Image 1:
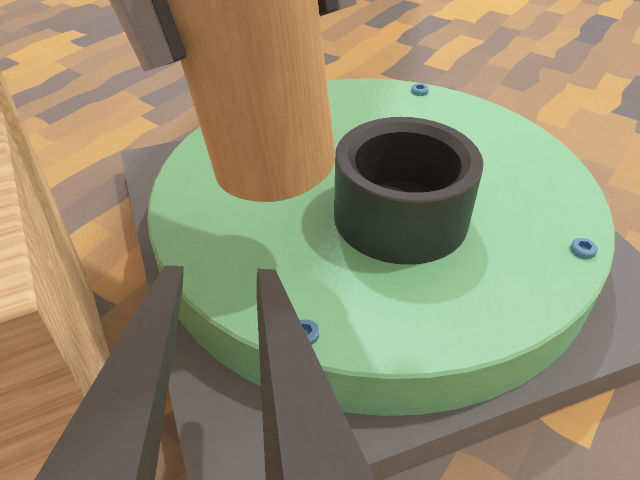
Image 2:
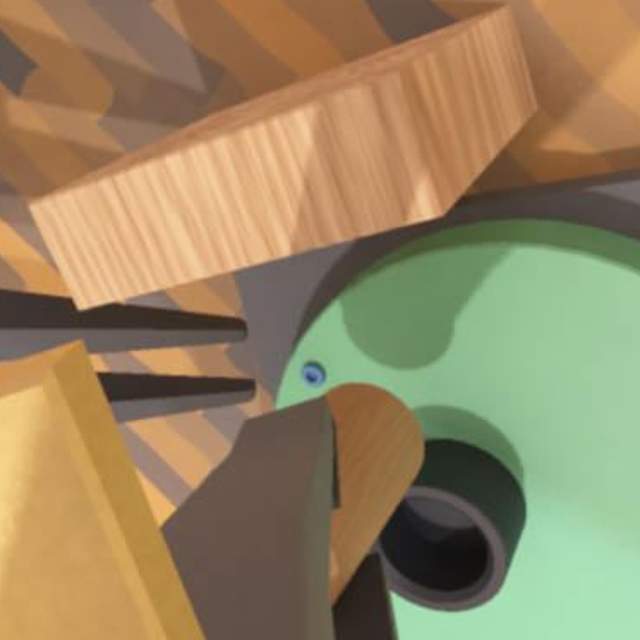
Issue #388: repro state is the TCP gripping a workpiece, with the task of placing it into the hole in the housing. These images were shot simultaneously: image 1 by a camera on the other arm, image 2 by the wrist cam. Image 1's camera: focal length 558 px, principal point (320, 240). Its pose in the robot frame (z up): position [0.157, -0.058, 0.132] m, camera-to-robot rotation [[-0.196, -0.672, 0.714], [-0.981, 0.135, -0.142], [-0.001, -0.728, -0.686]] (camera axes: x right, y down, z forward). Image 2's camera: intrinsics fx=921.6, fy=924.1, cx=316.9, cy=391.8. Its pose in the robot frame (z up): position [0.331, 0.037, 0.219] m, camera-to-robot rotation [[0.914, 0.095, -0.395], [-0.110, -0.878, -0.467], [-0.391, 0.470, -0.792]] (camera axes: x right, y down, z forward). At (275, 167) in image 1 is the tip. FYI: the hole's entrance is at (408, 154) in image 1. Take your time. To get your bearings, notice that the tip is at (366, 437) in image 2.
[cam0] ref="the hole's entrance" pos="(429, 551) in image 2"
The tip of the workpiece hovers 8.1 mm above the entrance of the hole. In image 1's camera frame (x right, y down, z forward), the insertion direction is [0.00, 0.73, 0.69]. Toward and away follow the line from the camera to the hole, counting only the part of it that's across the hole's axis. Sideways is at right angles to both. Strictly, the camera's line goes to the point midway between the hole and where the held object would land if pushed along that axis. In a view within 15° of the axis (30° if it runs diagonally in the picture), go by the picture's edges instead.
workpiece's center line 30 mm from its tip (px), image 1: (249, 40)
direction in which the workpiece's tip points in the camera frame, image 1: [0.11, 0.72, 0.68]
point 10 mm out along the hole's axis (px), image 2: (417, 577)
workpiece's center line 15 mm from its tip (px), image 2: (342, 467)
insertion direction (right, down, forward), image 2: [0.39, -0.47, 0.79]
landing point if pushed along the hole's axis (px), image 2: (378, 419)
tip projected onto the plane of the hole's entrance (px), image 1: (277, 195)
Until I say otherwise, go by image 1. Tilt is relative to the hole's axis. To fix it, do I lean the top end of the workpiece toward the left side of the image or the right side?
Right side
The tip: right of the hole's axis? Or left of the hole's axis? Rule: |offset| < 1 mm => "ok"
left
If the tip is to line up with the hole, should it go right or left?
right
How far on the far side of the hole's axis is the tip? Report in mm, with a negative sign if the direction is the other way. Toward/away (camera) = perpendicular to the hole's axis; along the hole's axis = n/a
-19
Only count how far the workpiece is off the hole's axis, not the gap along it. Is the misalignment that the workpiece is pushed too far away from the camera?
No
